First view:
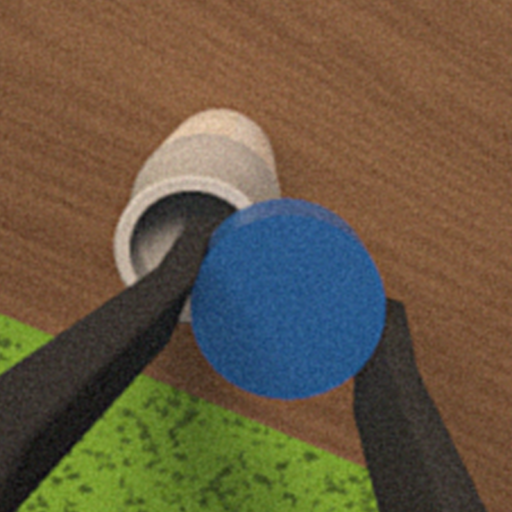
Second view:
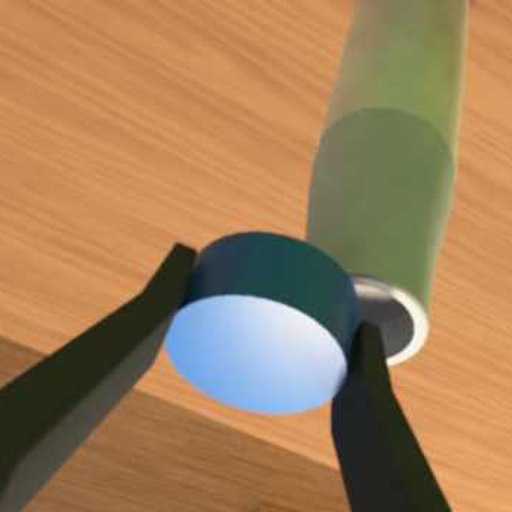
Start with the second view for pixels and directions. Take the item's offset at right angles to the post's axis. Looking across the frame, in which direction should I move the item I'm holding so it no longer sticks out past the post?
To the right.
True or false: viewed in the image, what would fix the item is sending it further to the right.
True
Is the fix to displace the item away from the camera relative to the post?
Yes
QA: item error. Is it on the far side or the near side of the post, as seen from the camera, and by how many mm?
Near side, 3.4 mm
